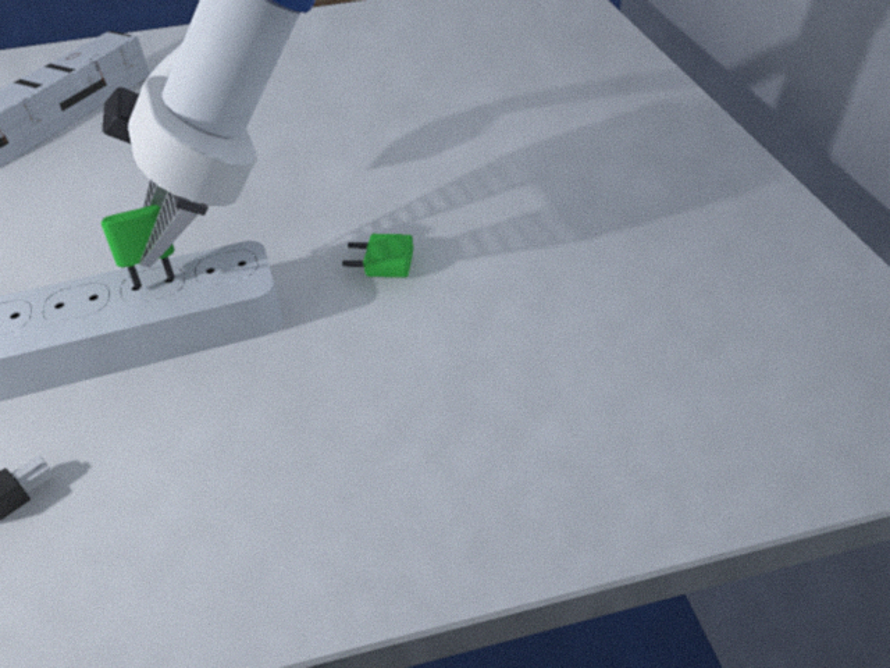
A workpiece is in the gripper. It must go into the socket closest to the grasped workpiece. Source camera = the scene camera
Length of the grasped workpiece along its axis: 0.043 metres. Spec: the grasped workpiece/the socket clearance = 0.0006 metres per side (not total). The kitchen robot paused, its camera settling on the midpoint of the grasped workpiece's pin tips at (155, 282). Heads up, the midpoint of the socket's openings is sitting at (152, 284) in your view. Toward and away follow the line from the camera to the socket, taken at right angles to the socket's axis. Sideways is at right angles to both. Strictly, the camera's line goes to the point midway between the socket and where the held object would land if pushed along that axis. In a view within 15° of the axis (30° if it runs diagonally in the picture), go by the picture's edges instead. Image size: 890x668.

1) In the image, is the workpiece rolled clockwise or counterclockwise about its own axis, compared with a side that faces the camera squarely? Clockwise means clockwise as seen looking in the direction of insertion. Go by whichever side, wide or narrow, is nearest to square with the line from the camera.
clockwise

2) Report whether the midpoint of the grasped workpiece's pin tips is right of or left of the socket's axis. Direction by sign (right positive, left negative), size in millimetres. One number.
1.5

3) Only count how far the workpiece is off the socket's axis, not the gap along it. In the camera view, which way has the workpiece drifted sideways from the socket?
To the right

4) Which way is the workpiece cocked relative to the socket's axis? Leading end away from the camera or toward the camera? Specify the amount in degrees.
toward, 18.2°

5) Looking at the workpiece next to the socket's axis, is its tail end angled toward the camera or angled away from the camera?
away

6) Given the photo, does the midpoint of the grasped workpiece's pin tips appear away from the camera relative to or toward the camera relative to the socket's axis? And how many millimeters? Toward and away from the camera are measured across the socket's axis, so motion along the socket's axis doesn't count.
toward, 4.0 mm

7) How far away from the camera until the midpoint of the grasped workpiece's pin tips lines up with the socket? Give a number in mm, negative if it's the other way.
4.0

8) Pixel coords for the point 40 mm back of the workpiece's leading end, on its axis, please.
(132, 218)

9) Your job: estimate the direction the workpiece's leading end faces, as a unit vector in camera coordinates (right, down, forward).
[0.15, 0.88, 0.45]

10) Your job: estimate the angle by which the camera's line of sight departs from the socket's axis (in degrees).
53.6°

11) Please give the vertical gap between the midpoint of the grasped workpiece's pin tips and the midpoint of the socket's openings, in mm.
3.2 mm

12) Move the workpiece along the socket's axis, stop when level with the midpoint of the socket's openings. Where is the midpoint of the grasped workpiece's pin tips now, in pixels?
(156, 287)
